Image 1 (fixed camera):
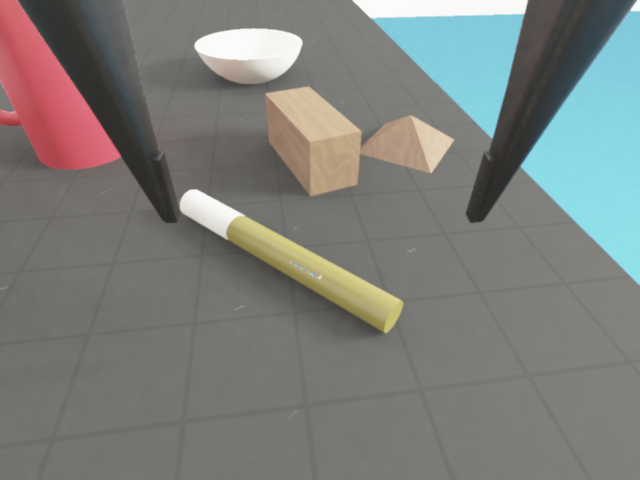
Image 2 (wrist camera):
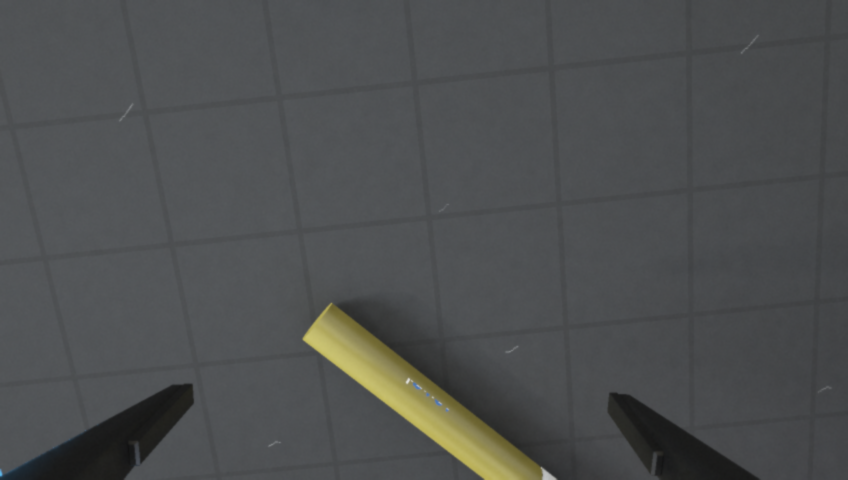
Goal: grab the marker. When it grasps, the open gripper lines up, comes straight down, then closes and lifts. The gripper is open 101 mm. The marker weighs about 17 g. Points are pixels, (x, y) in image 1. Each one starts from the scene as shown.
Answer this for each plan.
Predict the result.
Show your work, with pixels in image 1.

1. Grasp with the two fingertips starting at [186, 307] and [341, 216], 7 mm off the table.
Way in: clear.
The fingers overlap it by 10 mm from their tips.
Width at the pads: 16 mm
Once gripped, the pads press on it about 5° from head-on.
Weight: about 17 g
Center of mass: [276, 250], 1 mm horizontally from the middle of where it's gripped
The pads can hold that.
Answer: It's held firmly, and lifts cleanly.

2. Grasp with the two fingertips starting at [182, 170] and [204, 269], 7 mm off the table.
Way in: clear.
The fingers overlap it by 9 mm from their tips.
They meet a corner or a slope.
That's too steep for friction to hold.
Answer: It slips out as the fingers close.

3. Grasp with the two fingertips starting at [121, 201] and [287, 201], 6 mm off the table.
Way in: clear.
The fingers overlap it by 10 mm from their tips.
They meet a corner or a slope.
That's too steep for friction to hold.
Answer: It slips out as the fingers close.

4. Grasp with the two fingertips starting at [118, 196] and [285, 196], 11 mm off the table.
Way in: clear.
The fingers overlap it by 6 mm from their tips.
They meet a corner or a slope.
That's too steep for friction to hold.
Answer: It slips out as the fingers close.

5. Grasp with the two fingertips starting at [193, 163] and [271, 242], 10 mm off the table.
Way in: a finger hits the marker at [269, 235].
Answer: A finger hits the marker on the way in.

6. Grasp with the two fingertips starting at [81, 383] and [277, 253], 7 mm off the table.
Way in: a finger hits the marker at [274, 239].
Answer: A finger hits the marker on the way in.
